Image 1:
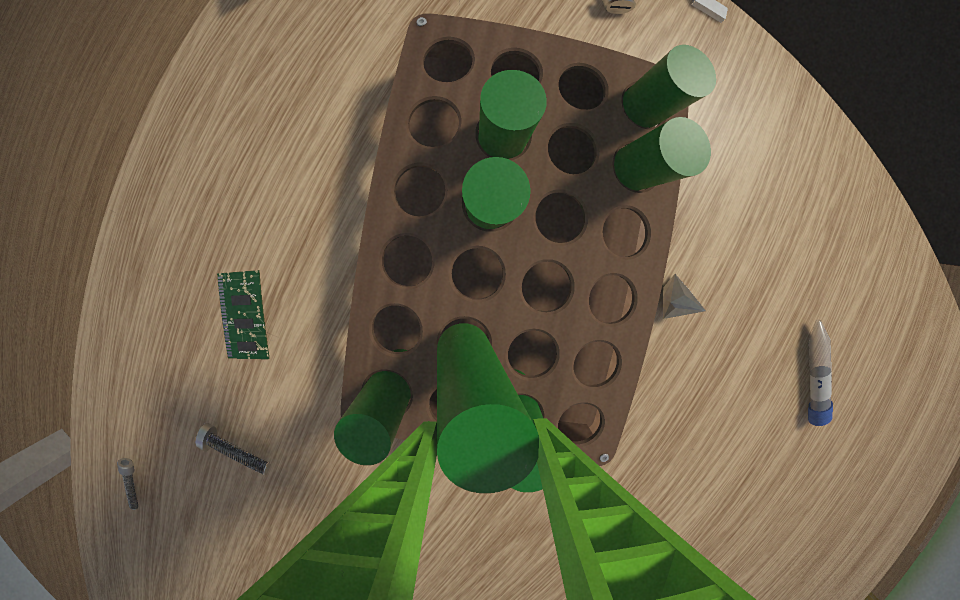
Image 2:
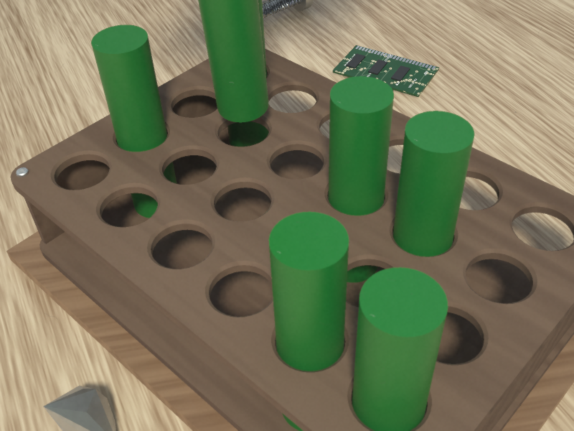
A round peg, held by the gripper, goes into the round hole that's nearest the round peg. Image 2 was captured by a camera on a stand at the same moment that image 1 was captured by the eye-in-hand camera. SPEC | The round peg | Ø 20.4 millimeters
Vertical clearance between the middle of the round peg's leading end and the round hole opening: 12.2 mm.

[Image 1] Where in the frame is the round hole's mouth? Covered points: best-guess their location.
(464, 343)

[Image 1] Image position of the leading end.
(463, 349)

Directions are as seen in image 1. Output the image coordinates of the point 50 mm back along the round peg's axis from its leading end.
(474, 394)

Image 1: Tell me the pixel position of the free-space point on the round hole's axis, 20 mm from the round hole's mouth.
(463, 357)

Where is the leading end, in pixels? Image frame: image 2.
(243, 104)

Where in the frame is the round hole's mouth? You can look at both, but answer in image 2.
(243, 128)

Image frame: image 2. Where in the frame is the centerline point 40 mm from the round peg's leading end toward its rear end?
(230, 16)

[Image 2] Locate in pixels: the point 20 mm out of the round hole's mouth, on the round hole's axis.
(239, 87)

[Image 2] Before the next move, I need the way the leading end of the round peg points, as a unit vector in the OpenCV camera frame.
[0.06, 0.65, 0.76]

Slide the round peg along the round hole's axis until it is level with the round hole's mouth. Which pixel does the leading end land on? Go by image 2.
(245, 129)

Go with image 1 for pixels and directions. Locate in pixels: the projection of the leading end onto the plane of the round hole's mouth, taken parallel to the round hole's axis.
(464, 341)

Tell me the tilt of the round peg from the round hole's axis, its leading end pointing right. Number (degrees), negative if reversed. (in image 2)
2

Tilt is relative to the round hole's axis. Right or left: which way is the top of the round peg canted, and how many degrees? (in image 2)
Left, 2 degrees

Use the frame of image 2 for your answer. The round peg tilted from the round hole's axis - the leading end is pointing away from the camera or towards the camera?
Away

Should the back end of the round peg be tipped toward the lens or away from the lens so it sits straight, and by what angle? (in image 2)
Away from the lens, 5°

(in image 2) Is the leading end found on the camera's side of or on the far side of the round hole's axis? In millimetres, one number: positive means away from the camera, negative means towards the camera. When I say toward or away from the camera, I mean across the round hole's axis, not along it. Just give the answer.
-0.6

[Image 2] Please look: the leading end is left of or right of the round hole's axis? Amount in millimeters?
Right, 0.8 mm

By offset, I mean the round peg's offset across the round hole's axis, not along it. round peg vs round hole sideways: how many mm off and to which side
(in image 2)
0.8 mm, right

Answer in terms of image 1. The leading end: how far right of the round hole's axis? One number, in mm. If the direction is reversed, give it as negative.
0.0
